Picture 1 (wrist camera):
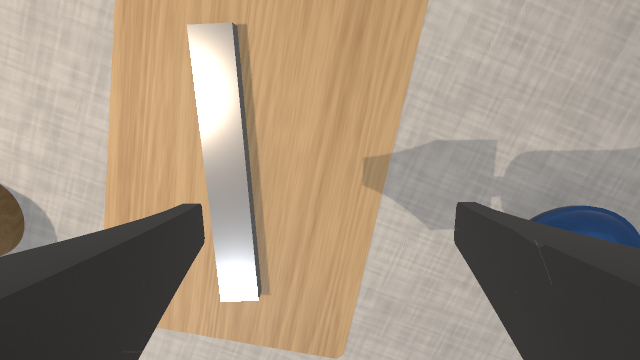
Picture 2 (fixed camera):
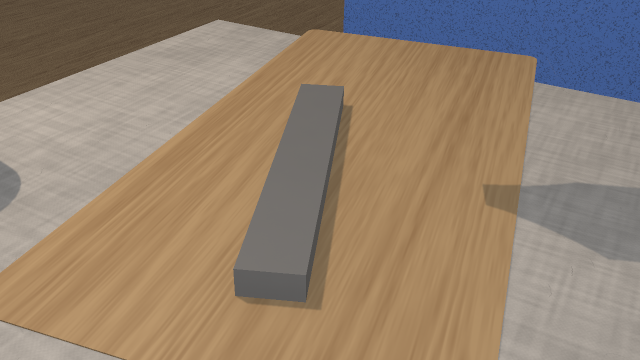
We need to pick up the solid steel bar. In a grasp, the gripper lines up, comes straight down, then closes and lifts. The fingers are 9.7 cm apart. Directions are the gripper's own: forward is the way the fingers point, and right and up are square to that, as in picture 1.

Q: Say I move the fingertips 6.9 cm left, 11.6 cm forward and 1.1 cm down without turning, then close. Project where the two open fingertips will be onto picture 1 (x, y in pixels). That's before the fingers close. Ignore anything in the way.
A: (160, 178) and (298, 177)

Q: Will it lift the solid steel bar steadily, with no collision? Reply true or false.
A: false

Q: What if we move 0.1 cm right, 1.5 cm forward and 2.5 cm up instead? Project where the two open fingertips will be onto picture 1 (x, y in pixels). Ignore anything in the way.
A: (211, 151) and (450, 150)

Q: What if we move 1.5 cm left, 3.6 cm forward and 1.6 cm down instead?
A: (200, 226) and (397, 226)
